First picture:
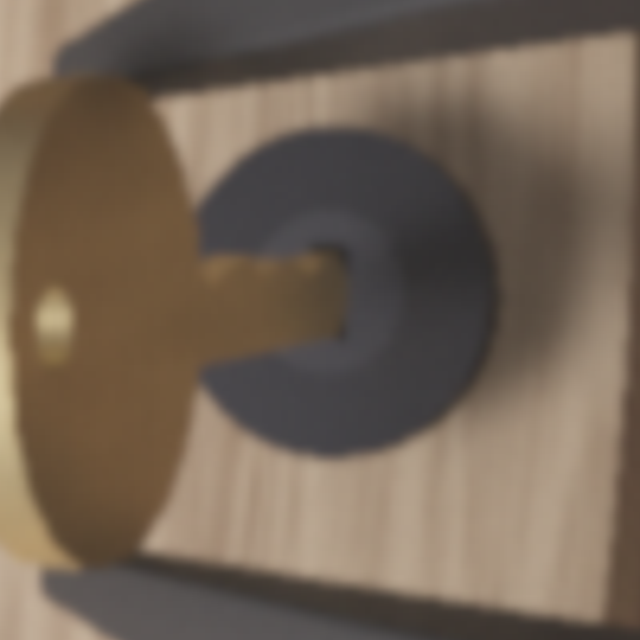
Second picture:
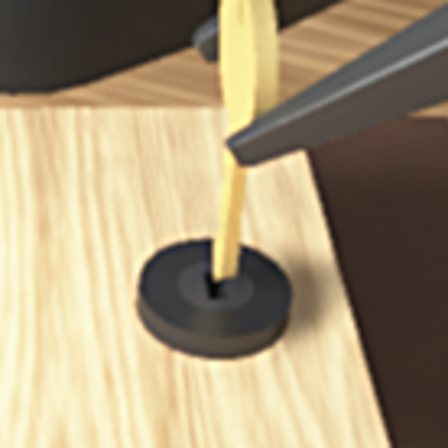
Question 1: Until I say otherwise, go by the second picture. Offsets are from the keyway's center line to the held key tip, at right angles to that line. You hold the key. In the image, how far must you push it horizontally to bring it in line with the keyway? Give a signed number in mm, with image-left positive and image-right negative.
+1.1 mm
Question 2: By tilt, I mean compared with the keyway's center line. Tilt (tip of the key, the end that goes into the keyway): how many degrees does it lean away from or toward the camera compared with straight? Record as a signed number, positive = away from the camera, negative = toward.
4°
